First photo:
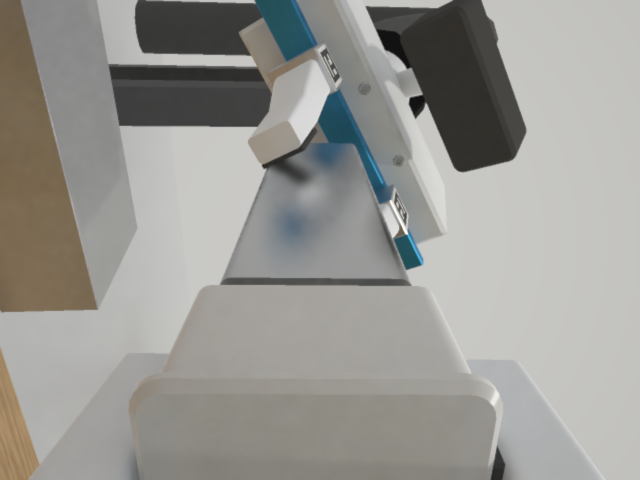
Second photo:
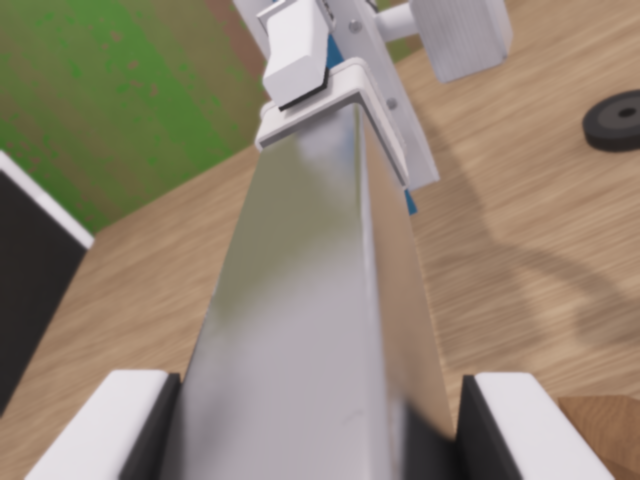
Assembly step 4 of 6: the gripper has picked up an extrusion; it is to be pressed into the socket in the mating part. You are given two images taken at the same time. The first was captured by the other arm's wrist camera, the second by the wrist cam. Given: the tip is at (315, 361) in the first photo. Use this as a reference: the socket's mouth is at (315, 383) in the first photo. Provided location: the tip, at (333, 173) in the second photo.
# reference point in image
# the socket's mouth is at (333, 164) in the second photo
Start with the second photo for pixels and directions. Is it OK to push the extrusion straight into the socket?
Yes. It's lined up and straight, so push it straight in.

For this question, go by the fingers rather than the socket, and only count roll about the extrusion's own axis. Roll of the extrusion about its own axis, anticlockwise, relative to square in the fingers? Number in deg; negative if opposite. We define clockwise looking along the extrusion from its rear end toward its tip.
29
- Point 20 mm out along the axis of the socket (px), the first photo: (314, 316)
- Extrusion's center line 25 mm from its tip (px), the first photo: (315, 290)
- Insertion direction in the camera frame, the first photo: [0.01, 0.37, -0.93]
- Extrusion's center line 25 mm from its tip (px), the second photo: (331, 222)
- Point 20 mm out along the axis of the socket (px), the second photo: (332, 199)
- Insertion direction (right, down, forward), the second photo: [0.04, -0.56, 0.83]
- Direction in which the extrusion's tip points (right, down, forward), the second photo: [0.04, -0.56, 0.83]
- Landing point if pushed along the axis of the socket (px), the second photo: (333, 164)
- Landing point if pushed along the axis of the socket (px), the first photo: (315, 383)
